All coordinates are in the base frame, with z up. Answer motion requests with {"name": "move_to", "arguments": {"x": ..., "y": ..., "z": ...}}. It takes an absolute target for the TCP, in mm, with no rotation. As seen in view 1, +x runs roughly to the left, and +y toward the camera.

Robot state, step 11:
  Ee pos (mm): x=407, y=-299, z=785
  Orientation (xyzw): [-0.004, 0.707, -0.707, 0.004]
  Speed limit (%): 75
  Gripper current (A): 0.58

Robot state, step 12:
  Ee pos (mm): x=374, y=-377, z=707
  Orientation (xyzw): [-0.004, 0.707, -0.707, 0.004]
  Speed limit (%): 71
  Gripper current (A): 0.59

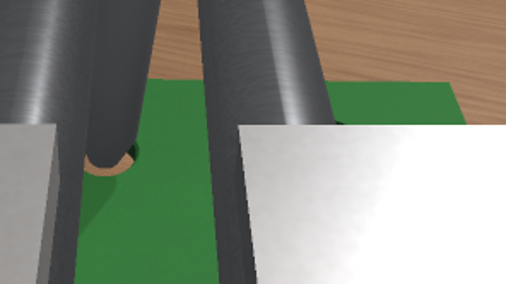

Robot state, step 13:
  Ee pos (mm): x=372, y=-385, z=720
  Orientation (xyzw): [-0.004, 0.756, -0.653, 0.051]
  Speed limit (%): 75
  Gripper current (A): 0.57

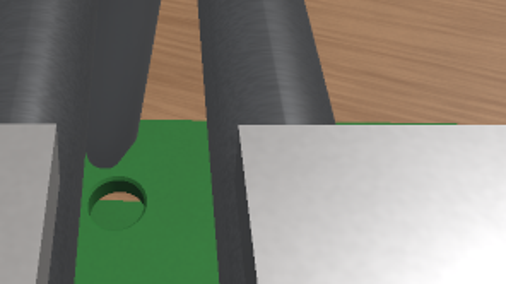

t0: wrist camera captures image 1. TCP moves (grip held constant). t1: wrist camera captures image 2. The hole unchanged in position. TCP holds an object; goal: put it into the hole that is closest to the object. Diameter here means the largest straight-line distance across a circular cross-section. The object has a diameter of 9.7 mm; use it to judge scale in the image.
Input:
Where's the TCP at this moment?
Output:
x=372, y=-385, z=720
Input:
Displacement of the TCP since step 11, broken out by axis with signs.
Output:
x=-35, y=-86, z=-65
